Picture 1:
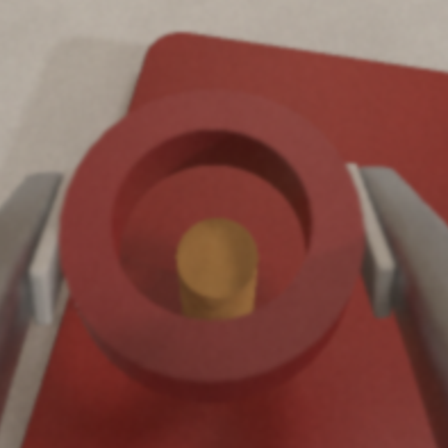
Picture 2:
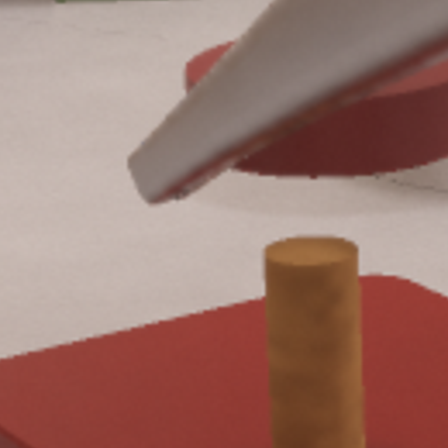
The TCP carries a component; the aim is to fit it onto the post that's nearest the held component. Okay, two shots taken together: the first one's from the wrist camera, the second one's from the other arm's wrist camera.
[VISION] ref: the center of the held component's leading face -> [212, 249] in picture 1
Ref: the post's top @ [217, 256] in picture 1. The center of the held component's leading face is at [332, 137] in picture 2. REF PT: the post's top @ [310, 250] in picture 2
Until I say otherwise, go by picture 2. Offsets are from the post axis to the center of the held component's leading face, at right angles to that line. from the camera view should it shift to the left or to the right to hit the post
to the left

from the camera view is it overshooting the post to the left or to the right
to the right

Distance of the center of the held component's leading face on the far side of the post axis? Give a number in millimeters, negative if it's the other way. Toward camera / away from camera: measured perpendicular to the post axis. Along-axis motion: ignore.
-2.9
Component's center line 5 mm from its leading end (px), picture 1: [212, 224]
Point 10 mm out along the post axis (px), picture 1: [217, 212]
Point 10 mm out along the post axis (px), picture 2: [306, 137]
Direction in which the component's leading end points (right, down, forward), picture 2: [0.06, 0.96, 0.29]
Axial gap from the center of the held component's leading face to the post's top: 10.8 mm
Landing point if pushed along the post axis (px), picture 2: [336, 259]
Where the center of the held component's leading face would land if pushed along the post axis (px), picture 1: [213, 293]

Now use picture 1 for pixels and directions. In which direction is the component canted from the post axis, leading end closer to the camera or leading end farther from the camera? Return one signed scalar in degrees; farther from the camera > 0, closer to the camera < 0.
0
